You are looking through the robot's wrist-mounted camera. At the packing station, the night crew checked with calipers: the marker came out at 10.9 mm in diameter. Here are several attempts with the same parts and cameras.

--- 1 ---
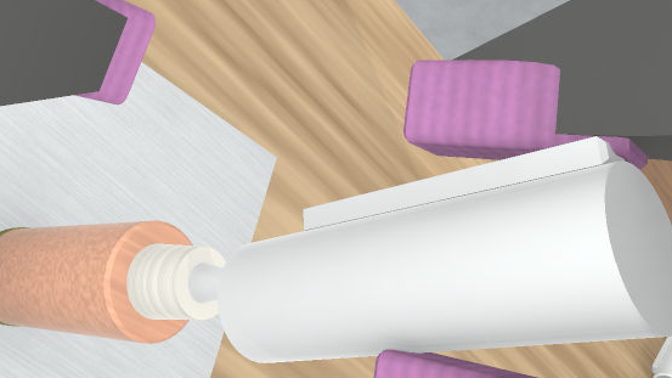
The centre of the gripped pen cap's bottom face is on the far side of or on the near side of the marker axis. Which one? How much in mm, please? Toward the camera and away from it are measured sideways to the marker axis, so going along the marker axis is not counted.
3.3 mm to the near side

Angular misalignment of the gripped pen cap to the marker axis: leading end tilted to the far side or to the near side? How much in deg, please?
0 degrees

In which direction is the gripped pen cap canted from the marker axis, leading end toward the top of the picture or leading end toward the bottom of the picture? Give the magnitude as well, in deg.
8 degrees down

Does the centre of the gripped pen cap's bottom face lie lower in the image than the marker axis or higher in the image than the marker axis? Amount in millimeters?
2.0 mm lower

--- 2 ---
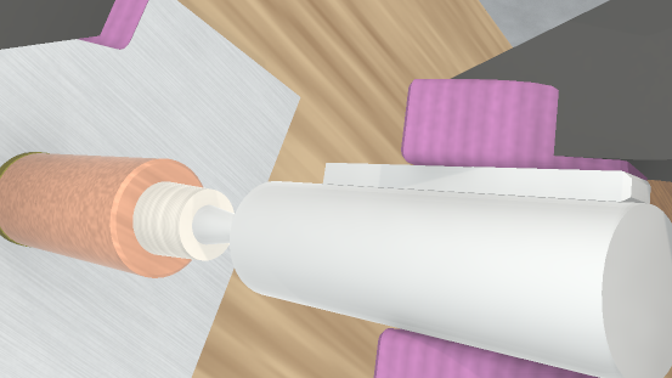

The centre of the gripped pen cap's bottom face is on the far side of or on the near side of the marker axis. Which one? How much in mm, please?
0.2 mm to the near side

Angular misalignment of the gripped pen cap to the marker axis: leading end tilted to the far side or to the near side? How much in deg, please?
2 degrees to the far side

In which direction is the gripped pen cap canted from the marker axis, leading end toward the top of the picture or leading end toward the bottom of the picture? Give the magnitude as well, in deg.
0 degrees

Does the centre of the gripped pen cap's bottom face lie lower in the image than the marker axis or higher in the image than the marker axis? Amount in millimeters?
0.4 mm lower

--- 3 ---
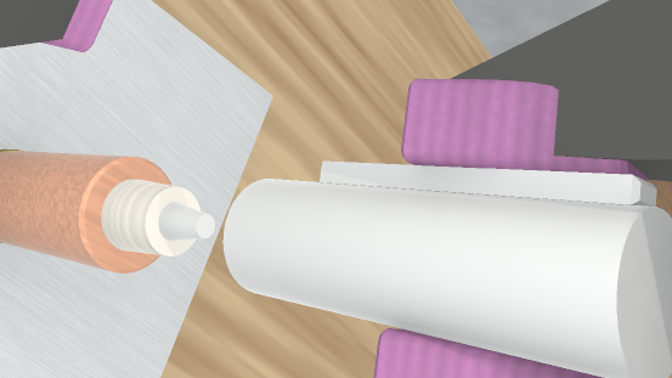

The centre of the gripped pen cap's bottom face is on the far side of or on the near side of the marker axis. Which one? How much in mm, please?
0.0 mm

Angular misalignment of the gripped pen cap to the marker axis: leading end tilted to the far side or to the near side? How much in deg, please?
0 degrees

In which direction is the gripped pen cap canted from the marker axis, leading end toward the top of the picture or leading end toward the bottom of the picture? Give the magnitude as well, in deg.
0 degrees

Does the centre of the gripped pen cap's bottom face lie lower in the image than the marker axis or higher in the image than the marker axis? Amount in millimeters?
0.0 mm

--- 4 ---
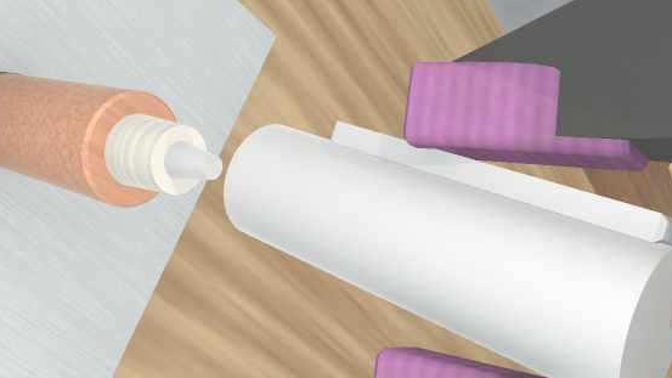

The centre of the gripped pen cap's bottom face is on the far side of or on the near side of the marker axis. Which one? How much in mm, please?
0.1 mm to the far side

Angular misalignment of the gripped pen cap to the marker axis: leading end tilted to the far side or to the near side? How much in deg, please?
3 degrees to the near side

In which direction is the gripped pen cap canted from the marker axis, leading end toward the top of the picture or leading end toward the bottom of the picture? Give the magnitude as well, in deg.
6 degrees up

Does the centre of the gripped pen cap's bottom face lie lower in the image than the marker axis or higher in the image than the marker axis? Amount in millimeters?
0.1 mm higher
